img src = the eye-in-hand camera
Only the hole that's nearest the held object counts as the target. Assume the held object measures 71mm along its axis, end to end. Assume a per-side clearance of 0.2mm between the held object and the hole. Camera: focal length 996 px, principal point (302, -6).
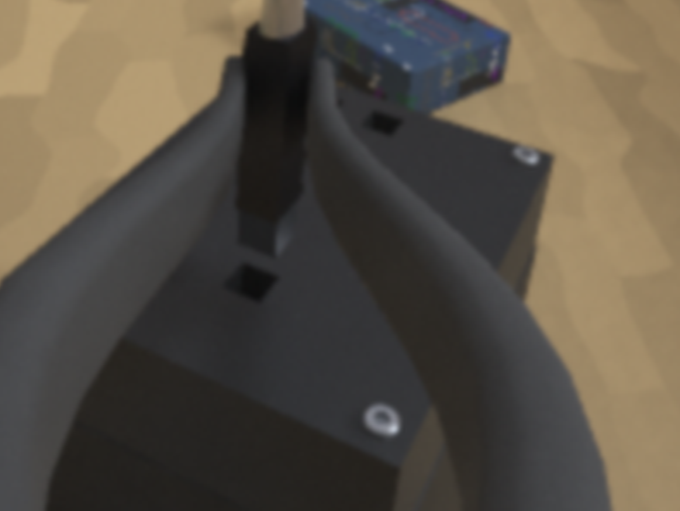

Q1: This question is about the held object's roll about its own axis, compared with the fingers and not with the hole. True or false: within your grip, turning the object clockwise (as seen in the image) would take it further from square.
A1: True
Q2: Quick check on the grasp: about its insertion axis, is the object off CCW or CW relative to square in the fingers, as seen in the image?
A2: CW
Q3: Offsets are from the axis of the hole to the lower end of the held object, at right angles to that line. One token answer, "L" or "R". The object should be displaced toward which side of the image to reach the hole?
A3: L
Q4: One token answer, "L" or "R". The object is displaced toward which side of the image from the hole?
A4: R
